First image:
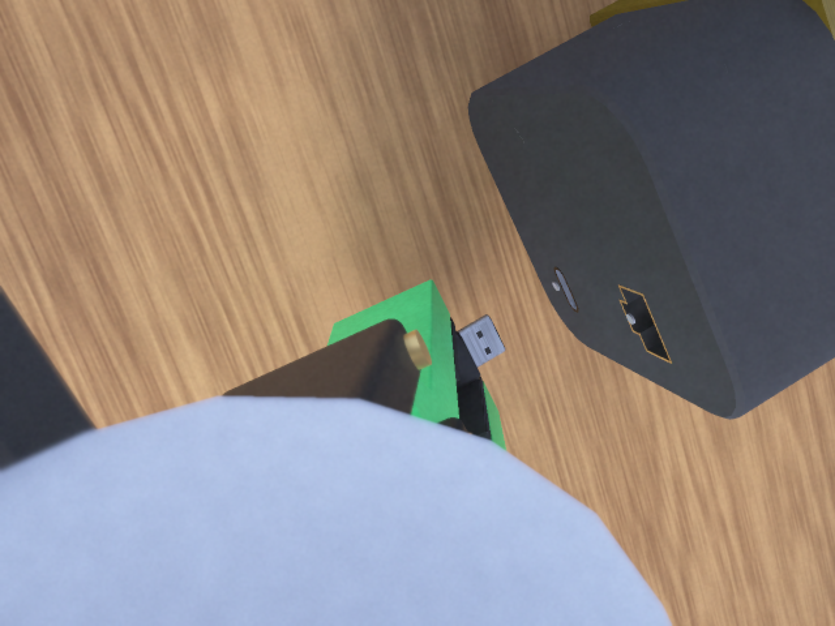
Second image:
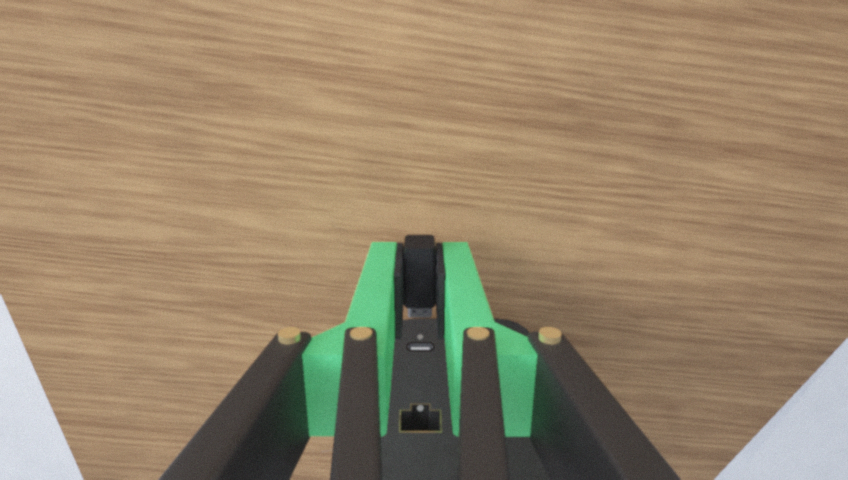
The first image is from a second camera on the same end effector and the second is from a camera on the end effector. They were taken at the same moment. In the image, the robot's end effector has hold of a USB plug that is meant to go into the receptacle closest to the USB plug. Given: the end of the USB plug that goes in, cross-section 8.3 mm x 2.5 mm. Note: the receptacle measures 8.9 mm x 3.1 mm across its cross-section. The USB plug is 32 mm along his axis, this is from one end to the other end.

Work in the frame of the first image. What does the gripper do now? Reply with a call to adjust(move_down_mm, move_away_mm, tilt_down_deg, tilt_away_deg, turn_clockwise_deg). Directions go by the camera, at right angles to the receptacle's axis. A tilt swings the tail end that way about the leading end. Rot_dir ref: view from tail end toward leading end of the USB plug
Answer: adjust(-0.2, 0.0, 0, 0, 0)

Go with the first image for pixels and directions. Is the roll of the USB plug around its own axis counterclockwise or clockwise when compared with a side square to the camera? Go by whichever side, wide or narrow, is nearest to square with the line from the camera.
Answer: Clockwise
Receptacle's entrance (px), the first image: [566, 289]
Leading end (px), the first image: [496, 332]
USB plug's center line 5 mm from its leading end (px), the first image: [474, 345]
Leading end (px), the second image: [419, 315]
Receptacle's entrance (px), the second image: [420, 346]
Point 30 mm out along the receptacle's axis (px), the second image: [420, 284]
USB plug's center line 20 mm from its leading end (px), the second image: [419, 271]
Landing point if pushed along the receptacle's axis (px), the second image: [419, 347]
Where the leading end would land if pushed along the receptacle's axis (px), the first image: [567, 290]
